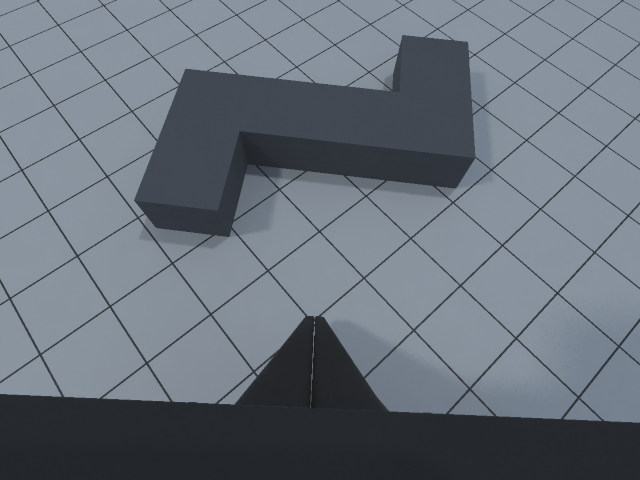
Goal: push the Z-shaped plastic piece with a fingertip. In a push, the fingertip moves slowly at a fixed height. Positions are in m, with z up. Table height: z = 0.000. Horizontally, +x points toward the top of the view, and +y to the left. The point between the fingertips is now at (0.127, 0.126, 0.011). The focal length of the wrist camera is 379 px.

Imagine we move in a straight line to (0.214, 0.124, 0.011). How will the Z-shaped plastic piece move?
It slides along with almost no turn.

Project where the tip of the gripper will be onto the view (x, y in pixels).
(320, 109)

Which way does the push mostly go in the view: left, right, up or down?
up

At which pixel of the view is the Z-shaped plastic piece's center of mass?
(321, 129)

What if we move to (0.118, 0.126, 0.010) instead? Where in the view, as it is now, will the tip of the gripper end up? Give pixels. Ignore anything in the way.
(314, 349)
